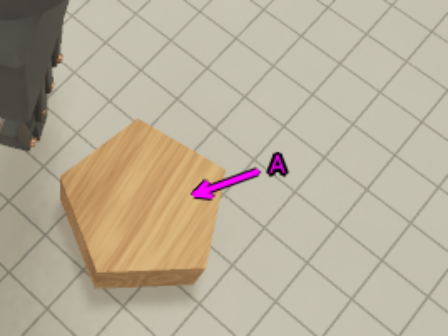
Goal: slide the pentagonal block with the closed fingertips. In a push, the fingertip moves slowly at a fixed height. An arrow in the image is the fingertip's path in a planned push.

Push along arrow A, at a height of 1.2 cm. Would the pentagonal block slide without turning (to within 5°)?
Yes
